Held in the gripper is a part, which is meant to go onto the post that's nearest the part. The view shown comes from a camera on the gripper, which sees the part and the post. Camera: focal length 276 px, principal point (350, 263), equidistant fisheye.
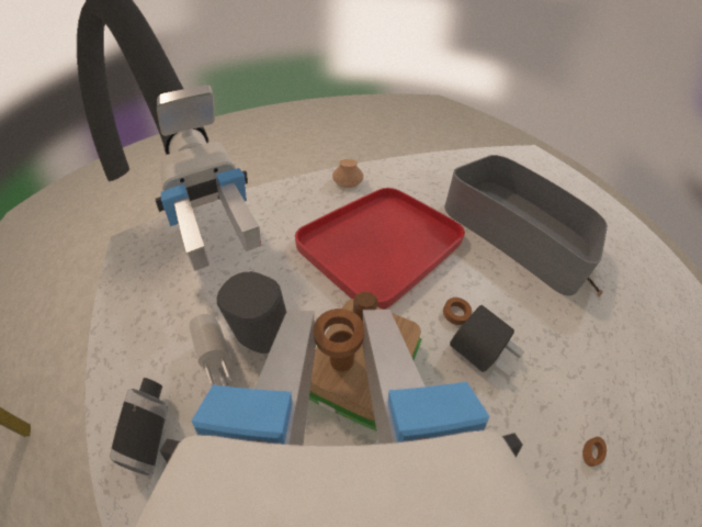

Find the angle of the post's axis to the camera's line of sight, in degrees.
28.6°
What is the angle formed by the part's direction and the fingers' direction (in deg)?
57.5°
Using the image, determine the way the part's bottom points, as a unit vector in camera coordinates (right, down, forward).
[-0.03, 0.70, 0.71]
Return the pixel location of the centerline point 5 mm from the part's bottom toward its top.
(338, 331)
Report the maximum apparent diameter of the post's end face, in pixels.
20 px
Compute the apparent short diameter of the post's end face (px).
18 px
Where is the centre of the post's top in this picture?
(342, 340)
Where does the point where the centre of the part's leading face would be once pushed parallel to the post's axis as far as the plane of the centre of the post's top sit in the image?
(339, 340)
